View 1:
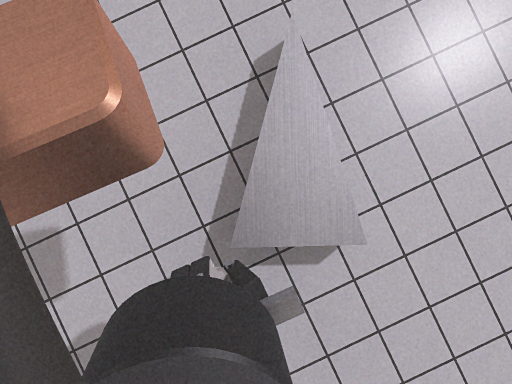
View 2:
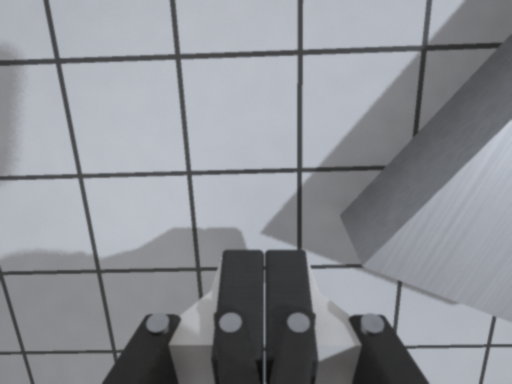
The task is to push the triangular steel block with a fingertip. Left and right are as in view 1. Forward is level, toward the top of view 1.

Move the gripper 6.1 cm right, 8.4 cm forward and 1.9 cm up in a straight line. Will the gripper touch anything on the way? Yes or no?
Yes
